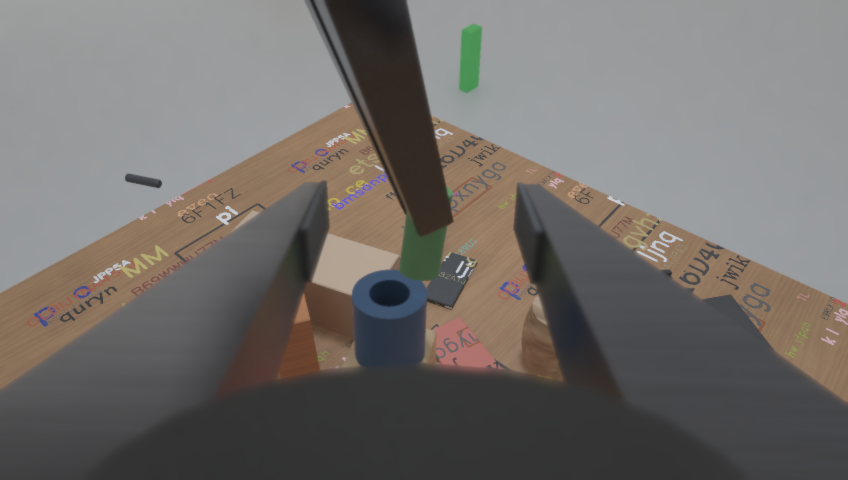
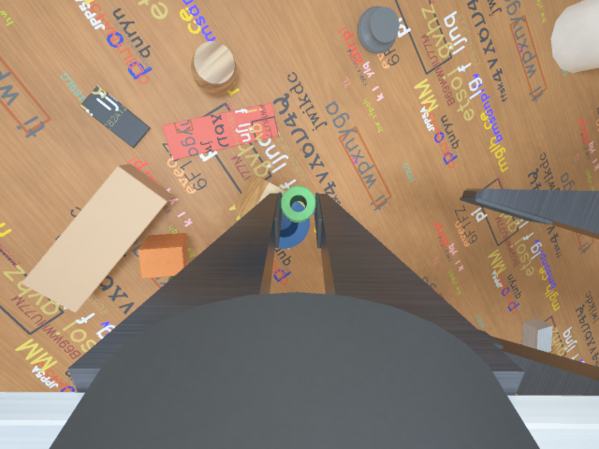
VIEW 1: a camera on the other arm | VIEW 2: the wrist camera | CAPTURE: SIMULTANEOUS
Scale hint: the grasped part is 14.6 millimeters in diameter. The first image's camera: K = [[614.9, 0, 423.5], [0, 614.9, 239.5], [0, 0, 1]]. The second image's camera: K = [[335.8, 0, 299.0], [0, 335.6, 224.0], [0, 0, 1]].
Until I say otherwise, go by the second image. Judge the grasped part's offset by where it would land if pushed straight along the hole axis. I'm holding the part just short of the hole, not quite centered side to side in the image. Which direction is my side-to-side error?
Rightward.

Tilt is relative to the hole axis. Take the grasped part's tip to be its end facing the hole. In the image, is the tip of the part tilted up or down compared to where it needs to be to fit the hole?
down

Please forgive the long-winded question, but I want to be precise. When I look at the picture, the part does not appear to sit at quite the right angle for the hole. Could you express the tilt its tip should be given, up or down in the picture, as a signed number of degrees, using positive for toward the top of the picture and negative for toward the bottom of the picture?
+9°

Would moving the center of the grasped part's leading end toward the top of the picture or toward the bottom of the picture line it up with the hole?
down

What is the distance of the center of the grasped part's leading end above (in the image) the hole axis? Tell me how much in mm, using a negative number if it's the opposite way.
9.5

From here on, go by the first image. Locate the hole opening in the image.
(389, 292)

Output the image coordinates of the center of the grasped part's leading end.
(419, 270)

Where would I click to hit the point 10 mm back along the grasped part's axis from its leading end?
(423, 245)

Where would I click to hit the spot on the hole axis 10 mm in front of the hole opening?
(389, 271)

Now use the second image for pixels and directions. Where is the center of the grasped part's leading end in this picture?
(298, 208)

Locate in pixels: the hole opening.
(284, 223)

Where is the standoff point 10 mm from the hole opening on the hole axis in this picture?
(286, 226)

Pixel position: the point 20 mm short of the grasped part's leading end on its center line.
(298, 205)

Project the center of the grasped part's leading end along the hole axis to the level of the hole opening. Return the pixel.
(294, 205)

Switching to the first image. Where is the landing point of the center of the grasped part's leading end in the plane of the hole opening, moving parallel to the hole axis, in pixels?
(418, 298)

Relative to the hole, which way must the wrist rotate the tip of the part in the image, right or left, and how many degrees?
Right, 7 degrees
